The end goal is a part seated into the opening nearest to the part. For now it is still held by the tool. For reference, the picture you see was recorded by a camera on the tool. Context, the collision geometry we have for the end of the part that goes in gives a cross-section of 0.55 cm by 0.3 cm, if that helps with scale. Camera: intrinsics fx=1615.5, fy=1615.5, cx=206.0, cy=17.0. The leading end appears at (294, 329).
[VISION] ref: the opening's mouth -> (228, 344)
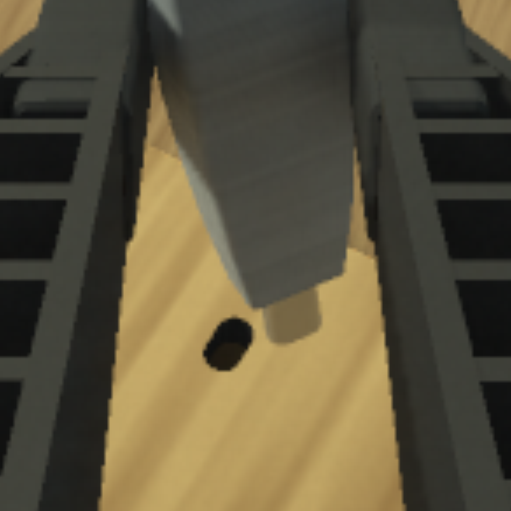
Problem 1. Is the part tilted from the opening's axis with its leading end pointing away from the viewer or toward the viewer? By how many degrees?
17.2 degrees toward
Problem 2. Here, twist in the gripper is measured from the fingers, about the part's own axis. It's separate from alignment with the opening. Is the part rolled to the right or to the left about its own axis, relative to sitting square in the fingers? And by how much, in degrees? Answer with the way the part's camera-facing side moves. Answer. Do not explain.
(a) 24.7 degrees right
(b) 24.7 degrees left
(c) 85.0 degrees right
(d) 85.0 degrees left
a
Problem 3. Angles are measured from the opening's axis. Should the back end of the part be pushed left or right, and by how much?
Right, 13.0°
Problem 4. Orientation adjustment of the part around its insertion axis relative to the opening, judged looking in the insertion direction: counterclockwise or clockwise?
counterclockwise
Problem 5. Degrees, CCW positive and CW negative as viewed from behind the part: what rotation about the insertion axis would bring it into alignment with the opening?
35.6°
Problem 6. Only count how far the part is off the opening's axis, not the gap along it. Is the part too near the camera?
Yes
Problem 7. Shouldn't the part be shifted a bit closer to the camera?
No
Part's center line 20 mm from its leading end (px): (267, 158)
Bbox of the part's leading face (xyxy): [266, 313, 322, 346]
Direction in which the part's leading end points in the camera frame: [0.14, 0.84, 0.53]
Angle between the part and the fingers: 82.2 degrees
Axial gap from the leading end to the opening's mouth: 10.1 mm
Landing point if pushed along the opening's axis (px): (285, 379)
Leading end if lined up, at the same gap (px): (234, 293)
